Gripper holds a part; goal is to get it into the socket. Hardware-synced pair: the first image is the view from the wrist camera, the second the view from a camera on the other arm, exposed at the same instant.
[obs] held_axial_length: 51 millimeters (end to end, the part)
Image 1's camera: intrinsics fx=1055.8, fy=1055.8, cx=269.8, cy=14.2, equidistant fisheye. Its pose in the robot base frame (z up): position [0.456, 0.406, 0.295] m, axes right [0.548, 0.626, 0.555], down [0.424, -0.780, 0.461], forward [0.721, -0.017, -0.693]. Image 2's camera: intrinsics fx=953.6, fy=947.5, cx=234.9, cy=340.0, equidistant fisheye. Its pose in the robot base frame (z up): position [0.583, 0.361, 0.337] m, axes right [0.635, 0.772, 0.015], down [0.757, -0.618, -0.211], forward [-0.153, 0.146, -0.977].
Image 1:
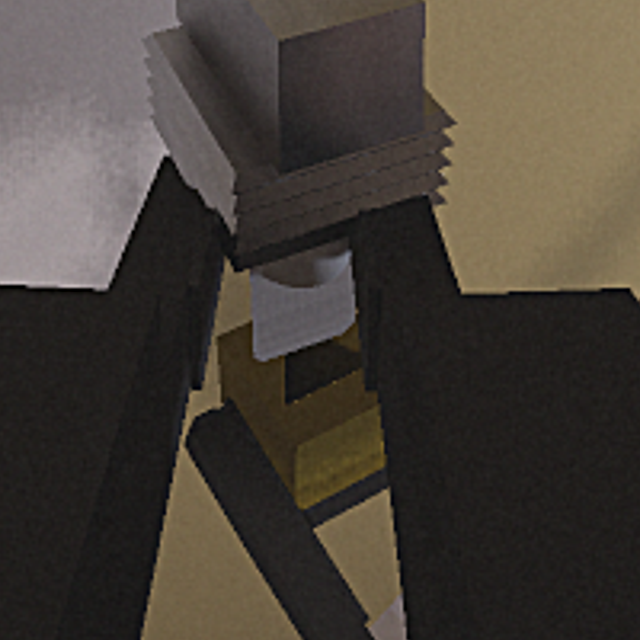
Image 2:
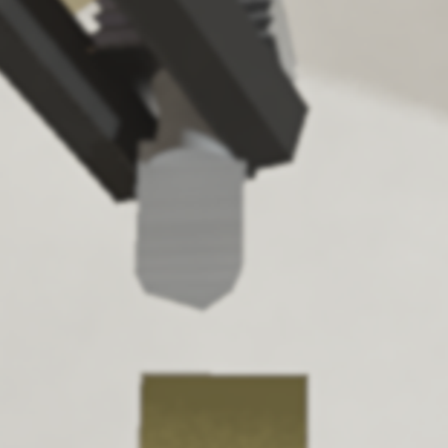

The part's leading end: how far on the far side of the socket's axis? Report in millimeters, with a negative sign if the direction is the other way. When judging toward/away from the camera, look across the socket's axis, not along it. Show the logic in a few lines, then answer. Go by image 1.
Image 1: tip at x=292, y=329, socket at x=315, y=360
Image 2: tip at x=193, y=299, socket at x=228, y=388
Let g be the gap along the axis, d the offset away from image 1's camera, and s the offset to the right in image 1
s ≈ -2.9 mm
In image 1 it looks 3.6 mm out along the axis: 0.6 g + 0.8 d + 0.01 s = 3.6
In image 2 it looks 10.2 mm out along the axis: 0.99 g - 0.13 d + 0.09 s = 10.2
Solving: g = 10.2 mm, d = -3.1 mm
So: -3.1

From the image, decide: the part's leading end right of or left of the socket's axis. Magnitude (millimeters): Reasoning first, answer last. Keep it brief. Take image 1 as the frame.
Tip at x=292, y=329, socket at x=315, y=360
Gap along the axis ≈ 10.2 mm
Pushed straight in, it lands at x=292, y=380
Its miss has a component of 22.9 px left
Scale that way ≈ 7.99 px/mm
Offset = 22.9 / 7.99 = 2.9 mm
So: Left, 2.9 mm

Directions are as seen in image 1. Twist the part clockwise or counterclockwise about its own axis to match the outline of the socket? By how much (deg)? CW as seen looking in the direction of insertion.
Counterclockwise, 7 degrees
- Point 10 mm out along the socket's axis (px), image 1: x=316, y=310
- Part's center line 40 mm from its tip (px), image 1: x=290, y=54
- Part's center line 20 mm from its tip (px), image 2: x=198, y=142
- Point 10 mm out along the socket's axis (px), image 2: x=230, y=303
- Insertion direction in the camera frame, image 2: [-0.02, 0.98, -0.21]
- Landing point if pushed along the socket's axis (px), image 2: x=191, y=386
